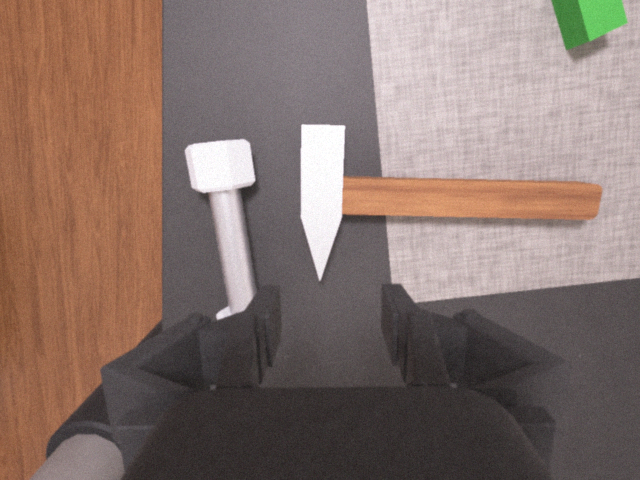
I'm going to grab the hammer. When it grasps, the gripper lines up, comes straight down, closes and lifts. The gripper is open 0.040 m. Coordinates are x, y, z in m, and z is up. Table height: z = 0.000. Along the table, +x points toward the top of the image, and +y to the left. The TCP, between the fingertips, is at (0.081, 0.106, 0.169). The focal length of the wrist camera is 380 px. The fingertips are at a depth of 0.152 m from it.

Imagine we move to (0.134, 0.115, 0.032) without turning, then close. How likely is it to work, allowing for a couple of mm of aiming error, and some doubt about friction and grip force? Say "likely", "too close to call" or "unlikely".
unlikely

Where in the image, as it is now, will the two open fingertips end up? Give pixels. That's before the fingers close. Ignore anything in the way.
(290, 158) and (346, 156)
